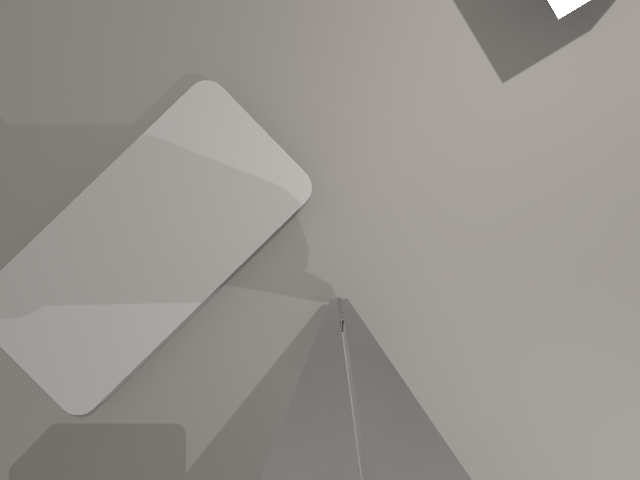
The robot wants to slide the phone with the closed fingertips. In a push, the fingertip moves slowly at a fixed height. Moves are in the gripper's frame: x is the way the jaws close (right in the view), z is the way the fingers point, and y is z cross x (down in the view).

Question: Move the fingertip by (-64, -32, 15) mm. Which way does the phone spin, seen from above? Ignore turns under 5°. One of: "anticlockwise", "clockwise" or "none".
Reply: anticlockwise

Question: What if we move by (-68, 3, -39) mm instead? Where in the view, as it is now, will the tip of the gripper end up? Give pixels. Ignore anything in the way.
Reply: (145, 388)
